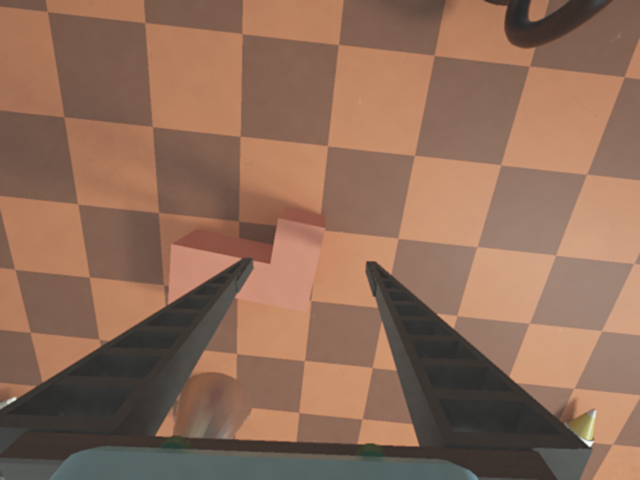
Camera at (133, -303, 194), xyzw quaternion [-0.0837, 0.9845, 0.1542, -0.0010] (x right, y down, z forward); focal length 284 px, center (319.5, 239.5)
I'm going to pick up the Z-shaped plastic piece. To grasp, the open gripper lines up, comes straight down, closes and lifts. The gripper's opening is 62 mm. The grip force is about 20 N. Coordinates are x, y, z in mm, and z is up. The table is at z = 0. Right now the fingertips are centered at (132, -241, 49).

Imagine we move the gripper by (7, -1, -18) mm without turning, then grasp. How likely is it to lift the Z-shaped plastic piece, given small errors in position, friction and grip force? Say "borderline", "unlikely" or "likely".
likely
